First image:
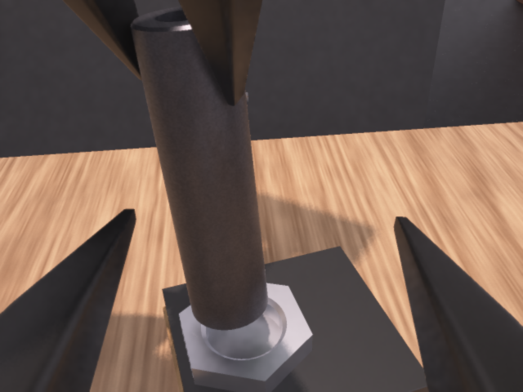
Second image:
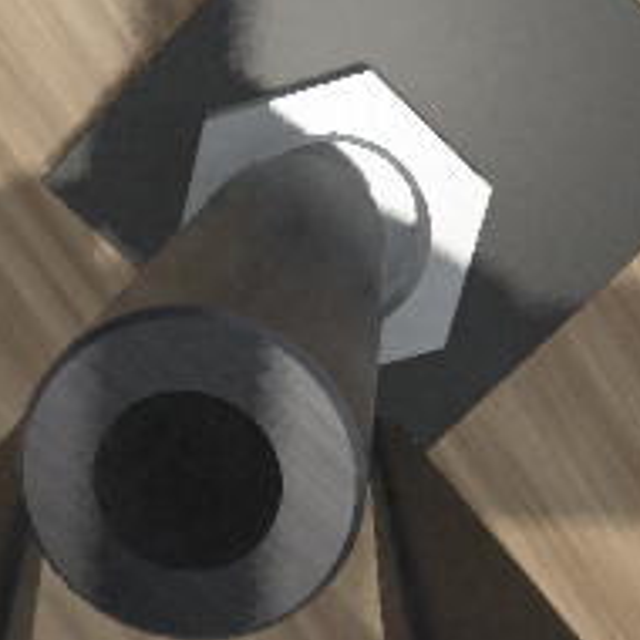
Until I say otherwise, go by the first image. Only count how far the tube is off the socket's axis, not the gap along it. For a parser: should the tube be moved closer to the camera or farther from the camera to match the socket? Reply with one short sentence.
It should be moved closer to the camera.
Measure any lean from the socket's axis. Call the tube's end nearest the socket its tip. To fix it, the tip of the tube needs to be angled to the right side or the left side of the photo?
It needs to be angled to the left side.
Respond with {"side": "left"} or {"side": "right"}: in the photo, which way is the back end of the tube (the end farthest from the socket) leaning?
{"side": "left"}
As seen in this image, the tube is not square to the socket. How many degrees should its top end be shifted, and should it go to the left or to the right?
3 degrees, to the right
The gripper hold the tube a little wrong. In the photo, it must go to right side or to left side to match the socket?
Right side
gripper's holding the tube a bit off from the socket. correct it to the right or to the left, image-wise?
to the right
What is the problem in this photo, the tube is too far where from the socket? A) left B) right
A
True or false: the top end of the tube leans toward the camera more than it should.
False
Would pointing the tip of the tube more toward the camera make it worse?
Yes
